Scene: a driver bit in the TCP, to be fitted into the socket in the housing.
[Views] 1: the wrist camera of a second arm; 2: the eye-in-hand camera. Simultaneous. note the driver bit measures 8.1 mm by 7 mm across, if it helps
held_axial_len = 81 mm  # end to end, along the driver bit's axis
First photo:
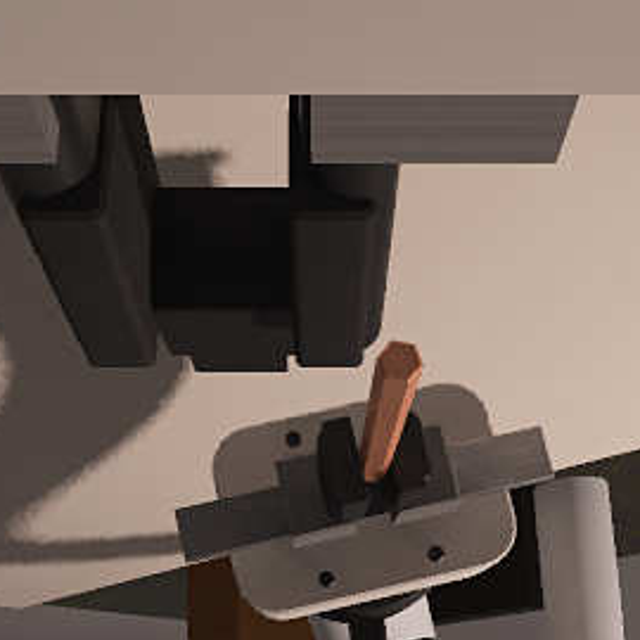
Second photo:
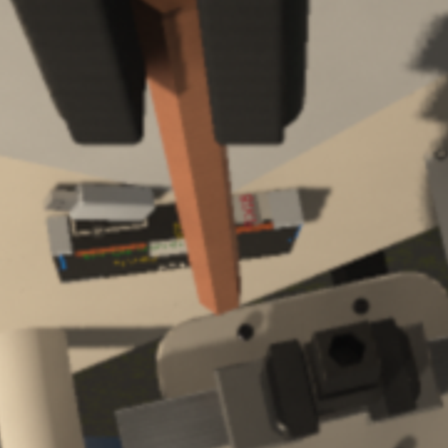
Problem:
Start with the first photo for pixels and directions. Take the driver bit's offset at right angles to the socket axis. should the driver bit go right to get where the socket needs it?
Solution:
no
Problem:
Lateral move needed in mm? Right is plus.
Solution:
-23 mm
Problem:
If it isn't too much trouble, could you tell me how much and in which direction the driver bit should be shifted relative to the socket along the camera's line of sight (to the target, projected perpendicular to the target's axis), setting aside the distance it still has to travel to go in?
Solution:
7 mm toward the camera
